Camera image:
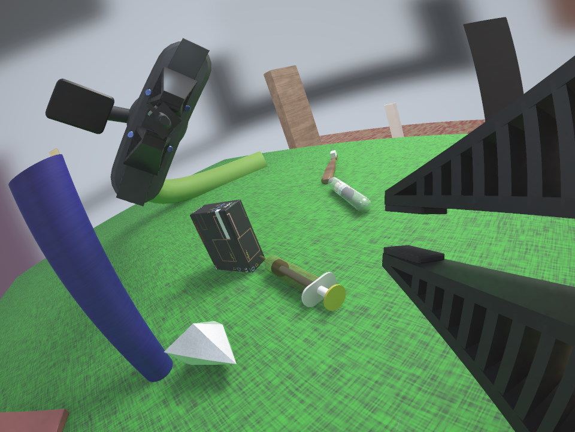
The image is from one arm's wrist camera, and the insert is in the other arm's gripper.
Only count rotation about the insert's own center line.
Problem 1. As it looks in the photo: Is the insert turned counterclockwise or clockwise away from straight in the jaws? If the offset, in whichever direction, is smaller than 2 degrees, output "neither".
clockwise

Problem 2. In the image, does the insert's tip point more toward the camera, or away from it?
toward

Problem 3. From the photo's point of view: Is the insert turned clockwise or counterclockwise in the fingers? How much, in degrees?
23 degrees clockwise

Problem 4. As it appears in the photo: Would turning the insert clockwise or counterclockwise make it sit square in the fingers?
counterclockwise
